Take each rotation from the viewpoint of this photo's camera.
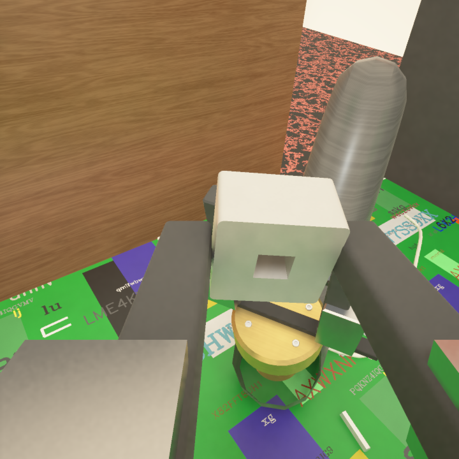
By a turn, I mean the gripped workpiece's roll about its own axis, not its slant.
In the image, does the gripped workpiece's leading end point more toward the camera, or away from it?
away

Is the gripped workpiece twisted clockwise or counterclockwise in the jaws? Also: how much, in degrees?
clockwise, 5.8 degrees
